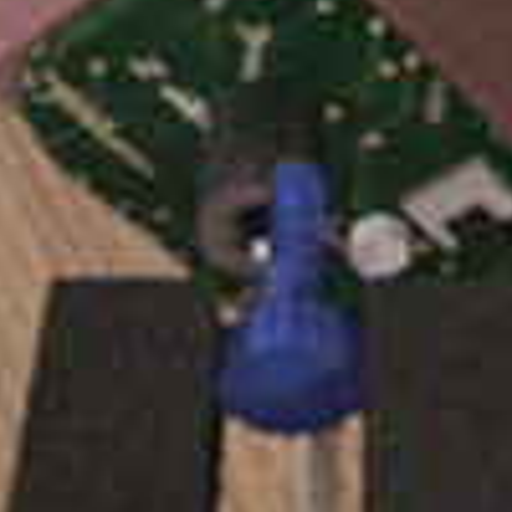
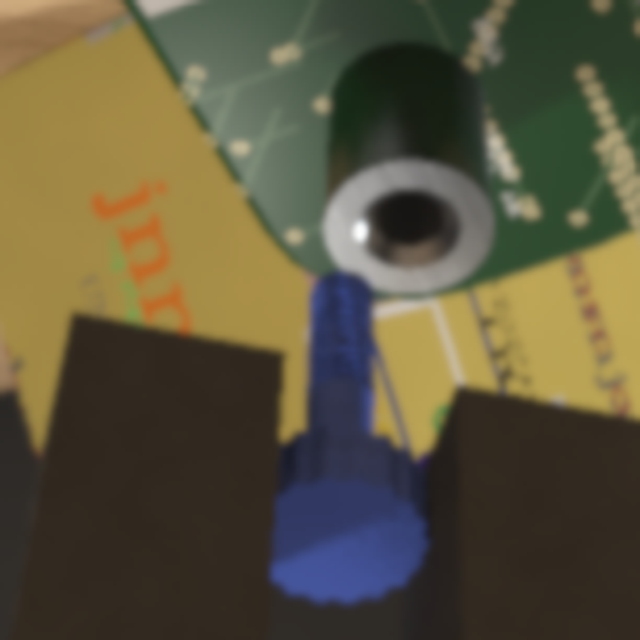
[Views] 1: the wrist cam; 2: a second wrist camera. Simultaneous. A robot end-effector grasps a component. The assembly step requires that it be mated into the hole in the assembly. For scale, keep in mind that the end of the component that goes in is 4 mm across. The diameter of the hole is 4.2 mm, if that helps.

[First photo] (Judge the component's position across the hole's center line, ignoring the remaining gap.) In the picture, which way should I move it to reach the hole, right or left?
left

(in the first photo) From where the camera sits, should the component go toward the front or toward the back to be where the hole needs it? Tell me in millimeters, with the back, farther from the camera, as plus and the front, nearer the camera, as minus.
+6 mm

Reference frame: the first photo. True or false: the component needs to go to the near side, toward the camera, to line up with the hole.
False
